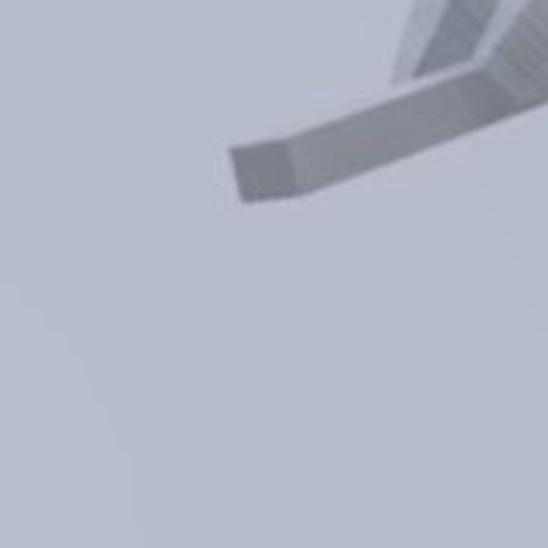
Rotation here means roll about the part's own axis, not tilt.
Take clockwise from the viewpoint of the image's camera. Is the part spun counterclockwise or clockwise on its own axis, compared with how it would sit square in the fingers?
clockwise
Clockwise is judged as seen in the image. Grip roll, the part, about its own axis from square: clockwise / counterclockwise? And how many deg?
clockwise, 10°
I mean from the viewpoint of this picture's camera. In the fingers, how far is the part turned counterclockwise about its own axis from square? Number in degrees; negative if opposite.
-10
